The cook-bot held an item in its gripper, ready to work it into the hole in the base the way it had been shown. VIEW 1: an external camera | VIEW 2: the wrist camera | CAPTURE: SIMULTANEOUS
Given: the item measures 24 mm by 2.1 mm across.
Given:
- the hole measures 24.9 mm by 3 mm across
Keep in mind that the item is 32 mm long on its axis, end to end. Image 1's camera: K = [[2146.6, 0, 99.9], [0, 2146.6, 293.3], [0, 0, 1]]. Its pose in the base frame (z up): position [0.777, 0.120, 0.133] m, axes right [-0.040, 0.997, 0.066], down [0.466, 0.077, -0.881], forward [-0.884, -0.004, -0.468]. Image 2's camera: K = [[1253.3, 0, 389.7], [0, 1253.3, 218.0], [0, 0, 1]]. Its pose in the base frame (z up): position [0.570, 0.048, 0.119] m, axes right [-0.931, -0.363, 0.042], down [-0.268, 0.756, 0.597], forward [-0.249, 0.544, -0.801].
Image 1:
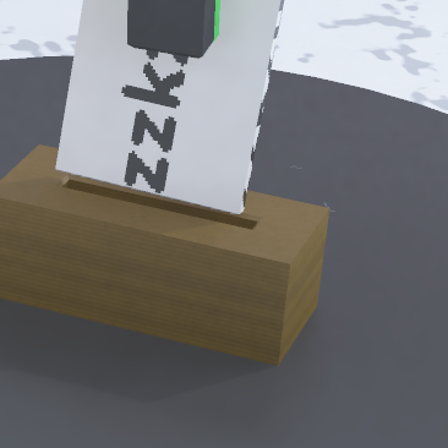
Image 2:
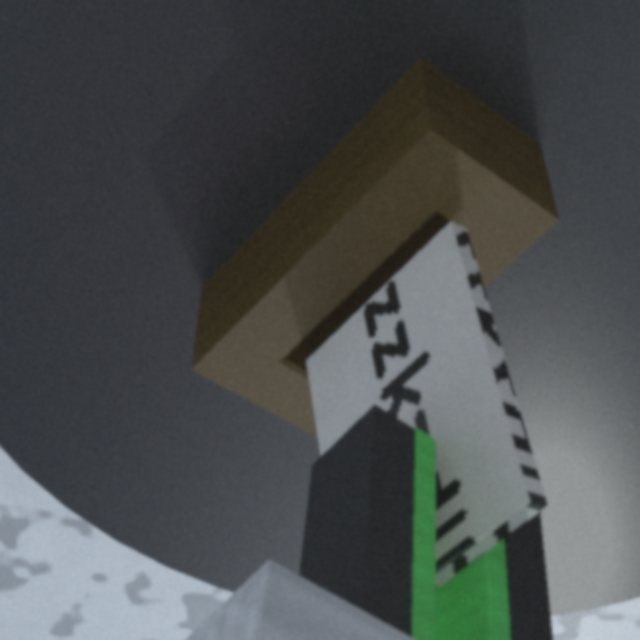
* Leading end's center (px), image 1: (148,191)
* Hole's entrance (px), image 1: (158,201)
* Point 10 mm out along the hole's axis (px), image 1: (165,126)
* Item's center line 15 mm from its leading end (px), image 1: (169,73)
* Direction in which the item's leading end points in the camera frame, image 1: [-0.16, 0.94, 0.31]
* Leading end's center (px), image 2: (383,296)
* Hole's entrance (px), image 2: (368,297)
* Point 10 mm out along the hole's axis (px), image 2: (371,364)
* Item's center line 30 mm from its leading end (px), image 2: (439,555)
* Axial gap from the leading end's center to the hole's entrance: 0.8 mm
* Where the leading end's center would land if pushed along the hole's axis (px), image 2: (382,291)
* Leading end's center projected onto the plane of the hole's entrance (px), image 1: (148,196)
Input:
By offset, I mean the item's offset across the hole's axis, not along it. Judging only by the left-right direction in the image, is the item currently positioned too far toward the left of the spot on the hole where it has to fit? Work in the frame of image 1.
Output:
Yes
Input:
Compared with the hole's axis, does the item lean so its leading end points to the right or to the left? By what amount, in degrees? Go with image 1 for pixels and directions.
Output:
Left, 5°
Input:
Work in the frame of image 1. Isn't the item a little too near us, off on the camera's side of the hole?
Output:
No
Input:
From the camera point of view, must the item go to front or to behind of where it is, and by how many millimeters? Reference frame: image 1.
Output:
To front, 1.0 mm
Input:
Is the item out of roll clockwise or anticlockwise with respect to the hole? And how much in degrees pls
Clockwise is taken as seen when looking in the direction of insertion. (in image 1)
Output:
Anticlockwise, 2°
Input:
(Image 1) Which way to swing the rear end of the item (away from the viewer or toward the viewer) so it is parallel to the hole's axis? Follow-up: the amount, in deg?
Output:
Toward, 10°
